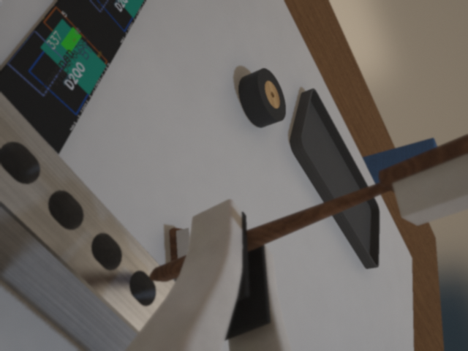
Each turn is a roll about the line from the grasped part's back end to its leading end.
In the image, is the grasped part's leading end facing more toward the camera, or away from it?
Away

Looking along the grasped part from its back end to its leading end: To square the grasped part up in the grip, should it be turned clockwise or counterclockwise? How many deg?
28.3° clockwise
